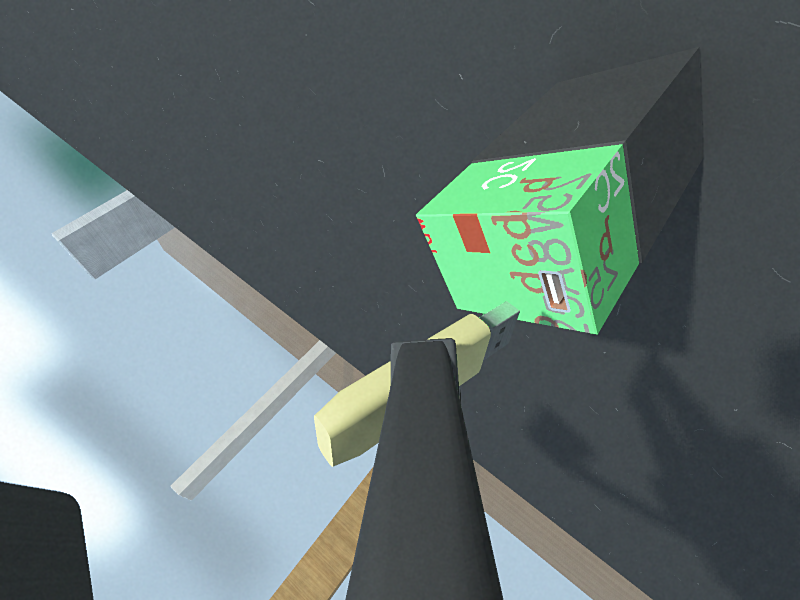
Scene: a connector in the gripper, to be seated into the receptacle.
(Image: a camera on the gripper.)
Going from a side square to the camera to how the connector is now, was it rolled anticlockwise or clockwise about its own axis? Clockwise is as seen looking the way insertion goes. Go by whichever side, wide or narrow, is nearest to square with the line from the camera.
anticlockwise
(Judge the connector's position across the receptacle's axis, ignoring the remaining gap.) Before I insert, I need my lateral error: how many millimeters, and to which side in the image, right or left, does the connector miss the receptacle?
5 mm, left
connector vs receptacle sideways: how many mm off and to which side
5 mm, left
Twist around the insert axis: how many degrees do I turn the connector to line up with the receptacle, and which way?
25°, counterclockwise
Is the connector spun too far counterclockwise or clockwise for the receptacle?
Clockwise
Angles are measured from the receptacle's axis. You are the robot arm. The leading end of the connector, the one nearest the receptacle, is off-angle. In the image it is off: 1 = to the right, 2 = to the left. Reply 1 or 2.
1
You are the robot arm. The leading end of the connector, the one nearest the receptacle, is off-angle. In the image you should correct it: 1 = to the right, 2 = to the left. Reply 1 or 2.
2
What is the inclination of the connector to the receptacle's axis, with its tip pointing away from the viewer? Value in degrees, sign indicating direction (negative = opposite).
8
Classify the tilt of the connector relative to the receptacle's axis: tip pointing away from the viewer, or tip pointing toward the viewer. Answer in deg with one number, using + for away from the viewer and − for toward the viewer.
8
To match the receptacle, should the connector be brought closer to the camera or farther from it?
Closer
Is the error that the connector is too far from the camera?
Yes
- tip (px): (508, 322)
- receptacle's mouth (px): (554, 291)
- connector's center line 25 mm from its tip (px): (435, 369)
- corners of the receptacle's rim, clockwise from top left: (541, 272), (558, 274), (567, 310), (551, 307)
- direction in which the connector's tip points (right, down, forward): [0.78, -0.40, 0.49]
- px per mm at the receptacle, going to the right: 3.9
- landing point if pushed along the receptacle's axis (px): (536, 283)
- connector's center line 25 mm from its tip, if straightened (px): (453, 396)
